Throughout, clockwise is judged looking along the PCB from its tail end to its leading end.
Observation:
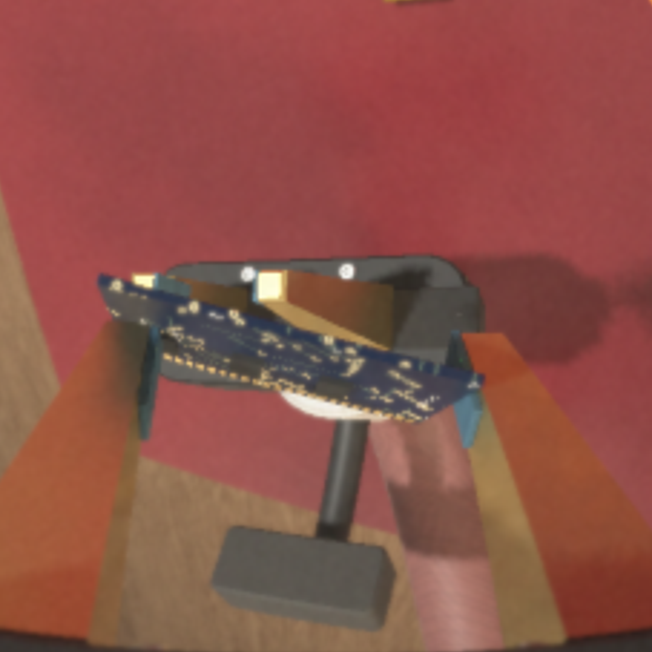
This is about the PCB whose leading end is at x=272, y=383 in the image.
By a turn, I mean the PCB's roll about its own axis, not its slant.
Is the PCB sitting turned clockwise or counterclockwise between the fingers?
clockwise
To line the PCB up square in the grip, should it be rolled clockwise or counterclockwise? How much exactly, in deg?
counterclockwise, 13°
